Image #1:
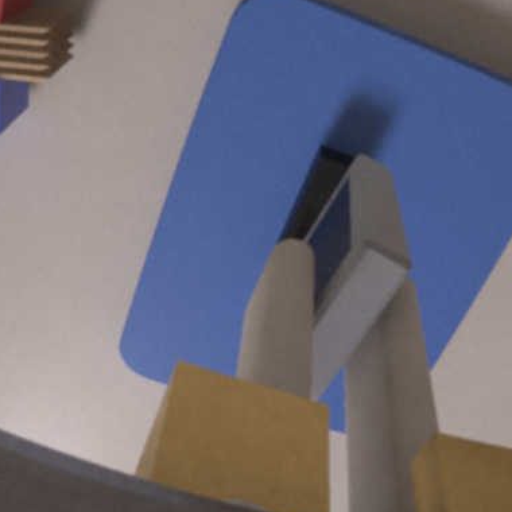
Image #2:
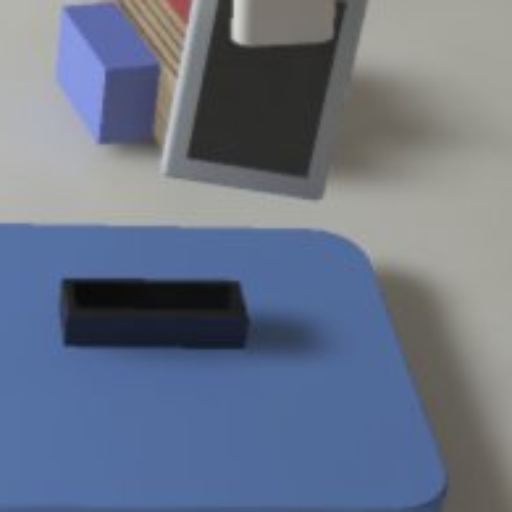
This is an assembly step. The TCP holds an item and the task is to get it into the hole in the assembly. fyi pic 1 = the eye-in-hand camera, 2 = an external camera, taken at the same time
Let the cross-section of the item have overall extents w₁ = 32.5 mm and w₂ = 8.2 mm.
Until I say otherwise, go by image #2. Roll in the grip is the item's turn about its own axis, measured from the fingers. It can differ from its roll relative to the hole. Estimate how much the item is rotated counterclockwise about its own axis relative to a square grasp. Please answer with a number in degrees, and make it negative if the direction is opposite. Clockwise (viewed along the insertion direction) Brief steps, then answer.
Across its leading end, its midline runs from (166, 170) to (316, 194)
Square in the fingers, that would run from (166, 174) to (314, 189)
So it's rolled about 8° clockwise
Answer: -8
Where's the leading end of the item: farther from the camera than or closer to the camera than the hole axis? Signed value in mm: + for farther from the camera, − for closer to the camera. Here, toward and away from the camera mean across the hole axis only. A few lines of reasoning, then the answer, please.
Image #2: leading end at (241, 182), hole at (154, 296)
Image #1: leading end at (336, 223), hole at (317, 227)
Let g be the gap along the axis, d the offset away from image #2's camera, and s the offset to the right in image #2
s ≈ 14.3 mm
In image #2 it looks 24.6 mm out along the axis: 0.82 g + 0.57 d - 0.01 s = 24.6
In image #1 it looks -0.5 mm out along the axis: 0.48 g - 0.54 d - 0.69 s = -0.5
Solving: g = 26.1 mm, d = 5.9 mm
Answer: 5.9
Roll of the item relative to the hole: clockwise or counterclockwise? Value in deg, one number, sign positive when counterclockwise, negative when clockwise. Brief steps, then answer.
Across its leading end, its midline runs from (166, 170) to (316, 194)
Matched to the hole, that would run from (166, 174) to (314, 190)
So it's rolled about 8° clockwise
Answer: -8
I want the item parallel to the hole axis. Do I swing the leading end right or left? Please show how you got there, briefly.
Leading end at (241, 182)
20 mm back along its center line: (260, 91)
If it were straight, that would be at (253, 96)
The difference has a component of 6.7 px right
At about 5.14 px/mm, that's 6.7 / 5.14 = 1.3 mm
Its rear end leans asin(1.3 / 20) = 4° that way, so its leading end points left
Answer: right
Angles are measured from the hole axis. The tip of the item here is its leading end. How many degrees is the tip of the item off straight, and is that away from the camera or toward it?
8°, toward the camera
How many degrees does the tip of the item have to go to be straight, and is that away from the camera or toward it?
8°, away from the camera
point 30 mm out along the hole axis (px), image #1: (322, 294)
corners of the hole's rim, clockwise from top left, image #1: (325, 166), (359, 178), (309, 283), (277, 273)
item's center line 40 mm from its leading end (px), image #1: (333, 314)
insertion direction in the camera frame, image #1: [-0.07, -0.39, 0.92]
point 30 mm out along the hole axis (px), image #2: (169, 172)
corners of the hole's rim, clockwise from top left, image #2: (71, 282), (232, 284), (238, 310), (75, 308)
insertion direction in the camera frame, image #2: [-0.07, 0.86, 0.50]
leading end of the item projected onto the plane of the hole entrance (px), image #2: (226, 288)
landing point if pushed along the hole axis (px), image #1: (329, 173)
